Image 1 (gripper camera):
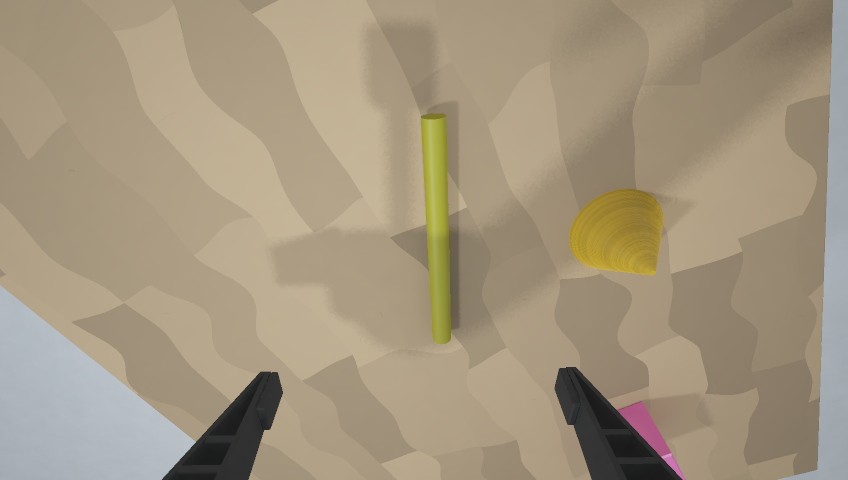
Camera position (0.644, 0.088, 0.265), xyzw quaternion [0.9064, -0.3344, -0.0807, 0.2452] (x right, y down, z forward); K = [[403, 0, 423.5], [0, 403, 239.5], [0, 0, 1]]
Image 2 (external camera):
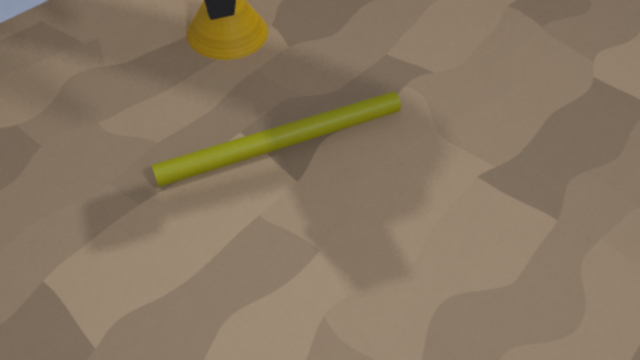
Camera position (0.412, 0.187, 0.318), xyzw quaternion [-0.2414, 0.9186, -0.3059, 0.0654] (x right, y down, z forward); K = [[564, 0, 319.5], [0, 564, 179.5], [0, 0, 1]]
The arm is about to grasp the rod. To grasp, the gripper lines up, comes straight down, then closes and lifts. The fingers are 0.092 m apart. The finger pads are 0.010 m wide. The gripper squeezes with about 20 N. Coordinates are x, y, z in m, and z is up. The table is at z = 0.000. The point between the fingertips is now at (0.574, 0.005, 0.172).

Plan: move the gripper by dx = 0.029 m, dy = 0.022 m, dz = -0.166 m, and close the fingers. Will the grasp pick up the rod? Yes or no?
Yes
